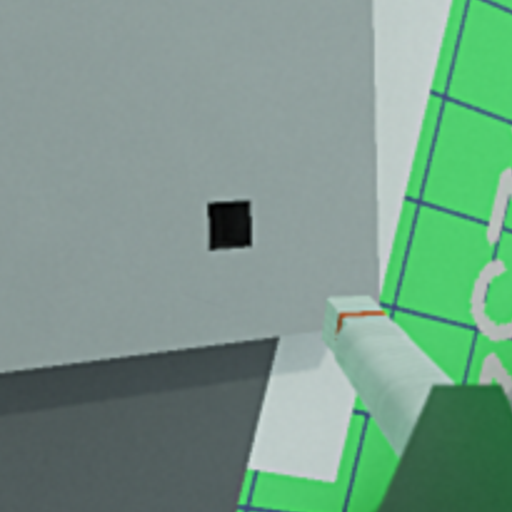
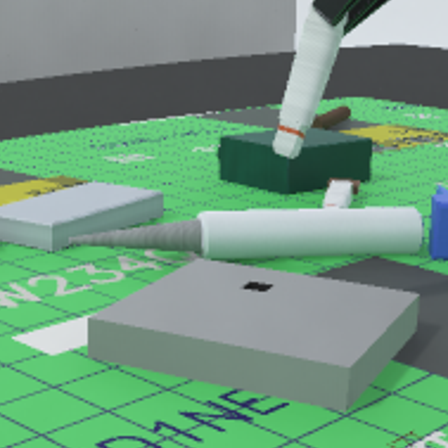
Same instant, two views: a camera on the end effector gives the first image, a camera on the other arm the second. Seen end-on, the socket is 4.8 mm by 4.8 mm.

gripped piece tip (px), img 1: [340, 311]
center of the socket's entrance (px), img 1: [230, 225]
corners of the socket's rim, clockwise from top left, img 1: [209, 204], [249, 201], [250, 245], [210, 248]
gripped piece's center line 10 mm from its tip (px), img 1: [381, 361]
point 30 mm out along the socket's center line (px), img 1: [386, 247]
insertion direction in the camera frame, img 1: [-0.60, -0.10, 0.79]
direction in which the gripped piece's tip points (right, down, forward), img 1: [-0.43, -0.43, 0.80]
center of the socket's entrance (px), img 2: [257, 286]
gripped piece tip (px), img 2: [283, 155]
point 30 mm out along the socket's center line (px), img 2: [262, 134]
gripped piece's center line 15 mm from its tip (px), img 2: [307, 83]
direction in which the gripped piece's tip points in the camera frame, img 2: [-0.30, 0.94, 0.18]
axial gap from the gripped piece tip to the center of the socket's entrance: 25.3 mm
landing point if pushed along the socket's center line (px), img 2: [279, 280]
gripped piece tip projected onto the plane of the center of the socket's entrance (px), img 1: [214, 283]
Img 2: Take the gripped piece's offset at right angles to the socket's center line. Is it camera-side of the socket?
No.
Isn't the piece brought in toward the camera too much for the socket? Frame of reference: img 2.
No
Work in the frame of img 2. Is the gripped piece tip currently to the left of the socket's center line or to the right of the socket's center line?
right
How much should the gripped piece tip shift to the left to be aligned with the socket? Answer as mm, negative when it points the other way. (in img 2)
4.2
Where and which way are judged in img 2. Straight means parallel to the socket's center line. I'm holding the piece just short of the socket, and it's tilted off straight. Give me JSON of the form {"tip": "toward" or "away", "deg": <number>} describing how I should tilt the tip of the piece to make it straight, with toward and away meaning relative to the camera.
{"tip": "away", "deg": 14}
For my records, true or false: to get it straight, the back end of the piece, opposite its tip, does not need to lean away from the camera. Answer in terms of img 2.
True
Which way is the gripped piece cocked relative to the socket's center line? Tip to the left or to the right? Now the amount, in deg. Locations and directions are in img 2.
16 degrees left
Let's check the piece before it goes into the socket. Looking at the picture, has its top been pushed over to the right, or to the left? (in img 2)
Right
